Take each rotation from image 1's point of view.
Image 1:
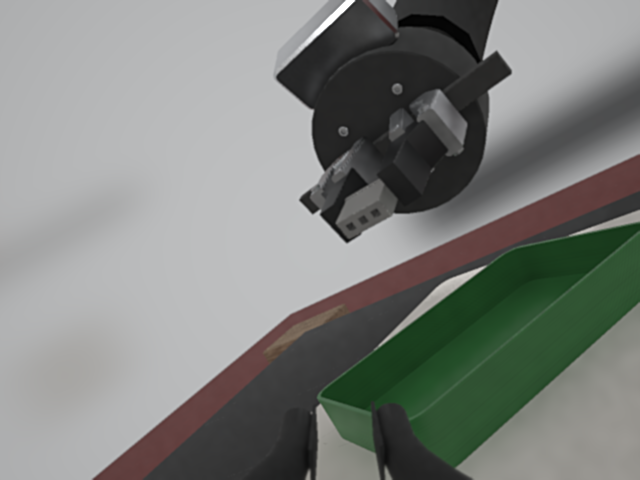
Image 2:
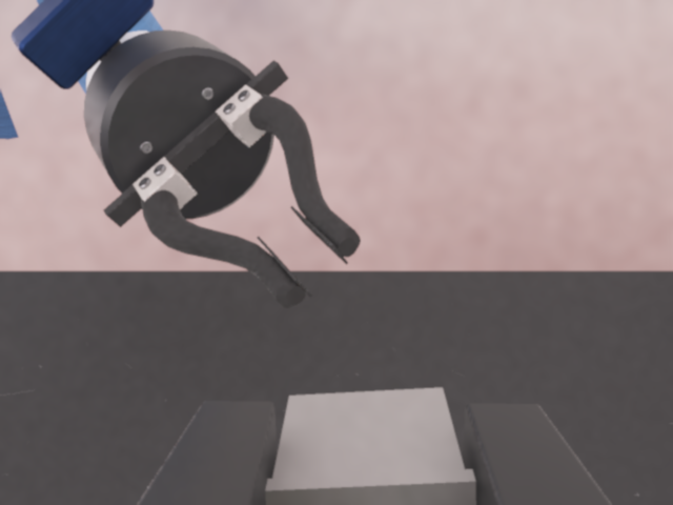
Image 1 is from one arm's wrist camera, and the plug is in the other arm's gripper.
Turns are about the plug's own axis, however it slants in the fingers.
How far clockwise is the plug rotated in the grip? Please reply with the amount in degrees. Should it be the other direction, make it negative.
4.0
